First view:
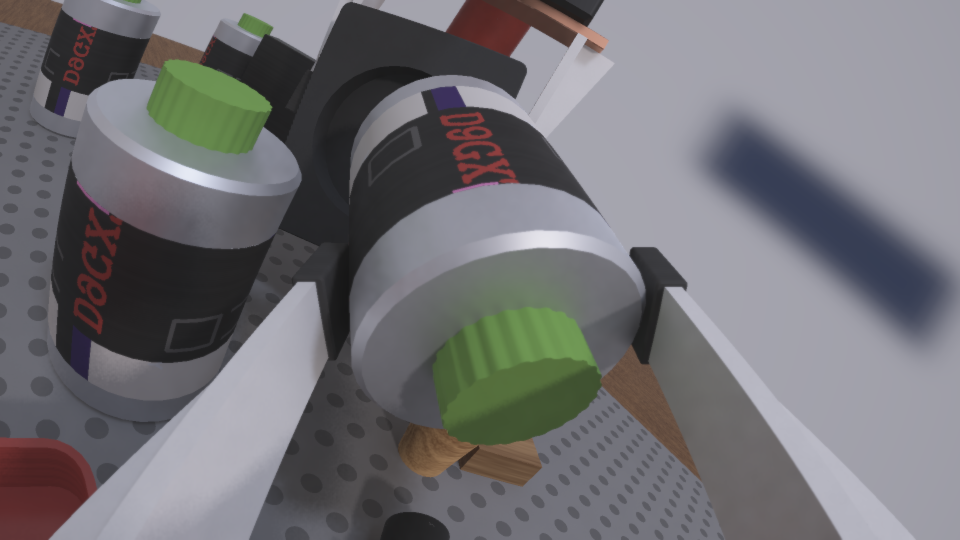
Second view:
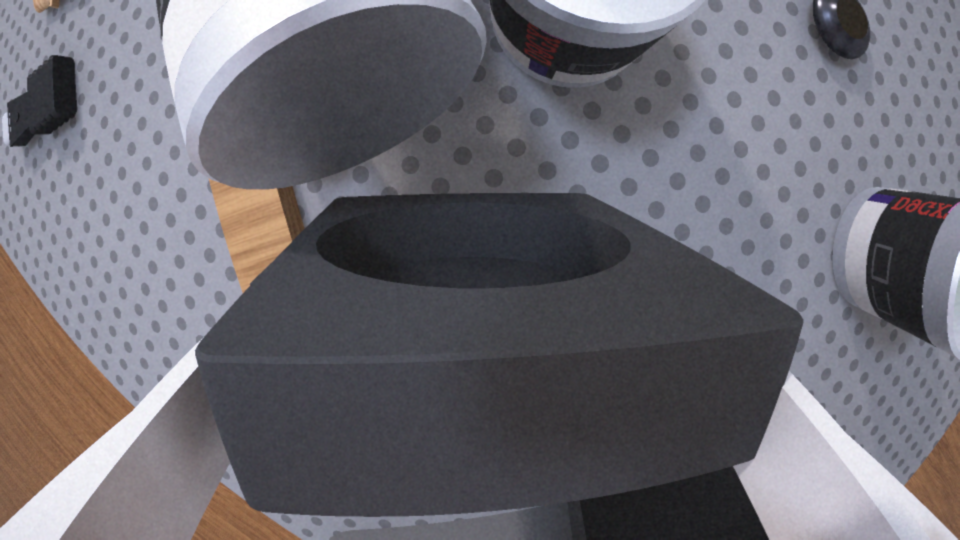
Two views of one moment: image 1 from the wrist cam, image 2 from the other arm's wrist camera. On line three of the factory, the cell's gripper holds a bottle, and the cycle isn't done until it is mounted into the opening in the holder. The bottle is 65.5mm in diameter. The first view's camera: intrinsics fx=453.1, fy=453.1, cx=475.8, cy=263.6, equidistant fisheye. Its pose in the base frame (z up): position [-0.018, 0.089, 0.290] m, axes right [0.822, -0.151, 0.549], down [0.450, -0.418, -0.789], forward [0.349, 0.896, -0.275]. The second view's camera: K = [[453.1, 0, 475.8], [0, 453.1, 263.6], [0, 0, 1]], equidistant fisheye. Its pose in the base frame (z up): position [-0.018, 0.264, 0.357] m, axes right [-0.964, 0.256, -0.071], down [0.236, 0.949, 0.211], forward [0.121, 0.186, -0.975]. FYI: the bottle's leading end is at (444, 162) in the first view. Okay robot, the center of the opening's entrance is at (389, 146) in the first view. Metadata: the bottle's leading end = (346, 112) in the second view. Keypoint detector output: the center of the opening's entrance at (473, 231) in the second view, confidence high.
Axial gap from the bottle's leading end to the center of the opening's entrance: 26 mm

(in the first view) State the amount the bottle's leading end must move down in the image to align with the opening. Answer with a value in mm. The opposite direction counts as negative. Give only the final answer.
-8

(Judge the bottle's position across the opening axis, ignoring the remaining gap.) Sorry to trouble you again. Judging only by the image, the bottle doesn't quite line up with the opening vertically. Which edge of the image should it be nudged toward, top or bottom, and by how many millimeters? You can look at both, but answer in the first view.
Top, 8 mm
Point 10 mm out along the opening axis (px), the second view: (473, 186)

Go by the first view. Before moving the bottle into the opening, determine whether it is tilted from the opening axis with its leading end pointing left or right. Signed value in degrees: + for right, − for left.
-13

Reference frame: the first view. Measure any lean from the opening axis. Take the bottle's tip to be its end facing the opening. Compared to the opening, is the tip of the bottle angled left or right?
Left.
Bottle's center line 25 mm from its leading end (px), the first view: (457, 202)

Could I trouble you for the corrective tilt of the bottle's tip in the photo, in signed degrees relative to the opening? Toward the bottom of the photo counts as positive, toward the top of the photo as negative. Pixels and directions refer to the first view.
+31°

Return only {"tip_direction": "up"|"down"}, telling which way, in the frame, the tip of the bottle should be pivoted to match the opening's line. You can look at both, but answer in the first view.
{"tip_direction": "down"}

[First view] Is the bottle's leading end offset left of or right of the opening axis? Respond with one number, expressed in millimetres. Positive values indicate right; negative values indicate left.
+25
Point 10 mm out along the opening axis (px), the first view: (384, 144)
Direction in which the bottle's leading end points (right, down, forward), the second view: [0.44, 0.90, -0.05]
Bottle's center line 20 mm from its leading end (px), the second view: (315, 42)
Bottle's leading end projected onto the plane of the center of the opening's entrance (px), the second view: (352, 237)
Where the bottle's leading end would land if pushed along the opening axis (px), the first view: (450, 164)
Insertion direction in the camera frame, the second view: [-0.01, 0.95, 0.32]
